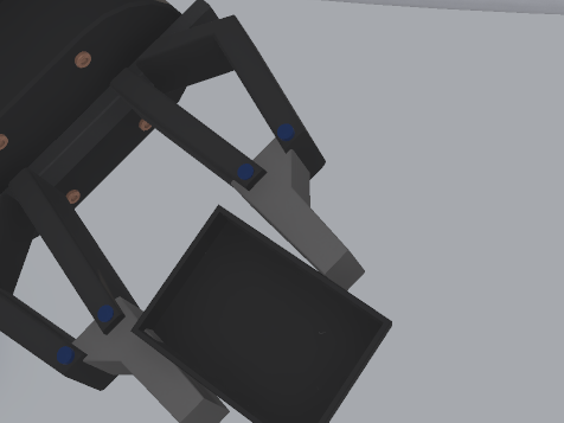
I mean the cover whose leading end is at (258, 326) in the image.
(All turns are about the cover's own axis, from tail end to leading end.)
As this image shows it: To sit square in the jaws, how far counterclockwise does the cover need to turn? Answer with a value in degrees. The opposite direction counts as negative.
-10.4
